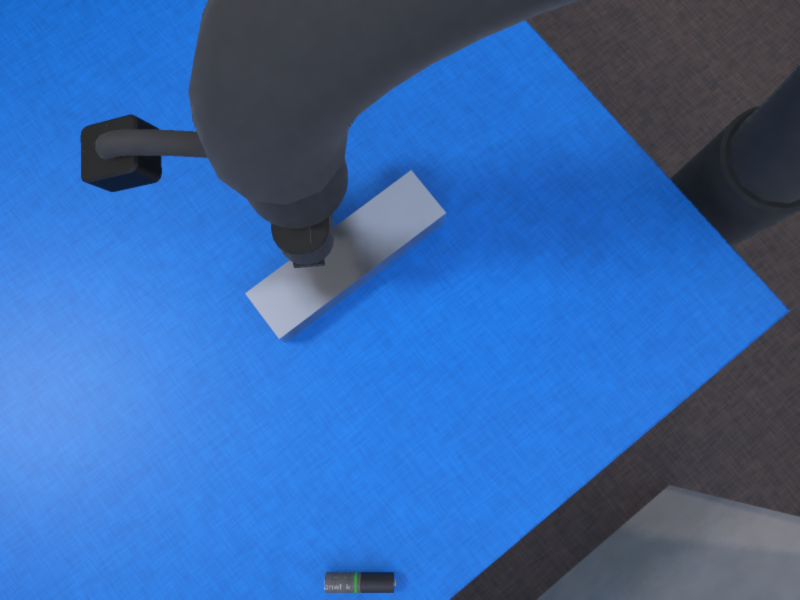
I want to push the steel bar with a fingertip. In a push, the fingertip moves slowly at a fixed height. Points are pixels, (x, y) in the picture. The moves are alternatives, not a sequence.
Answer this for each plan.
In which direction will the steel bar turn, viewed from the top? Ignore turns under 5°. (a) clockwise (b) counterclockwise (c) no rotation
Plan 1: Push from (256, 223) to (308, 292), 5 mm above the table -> b
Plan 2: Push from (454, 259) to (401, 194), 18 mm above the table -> b
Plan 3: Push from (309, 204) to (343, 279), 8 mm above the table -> b
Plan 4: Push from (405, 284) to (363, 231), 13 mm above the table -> b
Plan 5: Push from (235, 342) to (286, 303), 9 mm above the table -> c
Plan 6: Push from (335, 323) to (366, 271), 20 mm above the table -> c
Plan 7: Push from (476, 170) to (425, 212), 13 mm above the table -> c
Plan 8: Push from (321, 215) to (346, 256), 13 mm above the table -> c
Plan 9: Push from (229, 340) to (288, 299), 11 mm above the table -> c
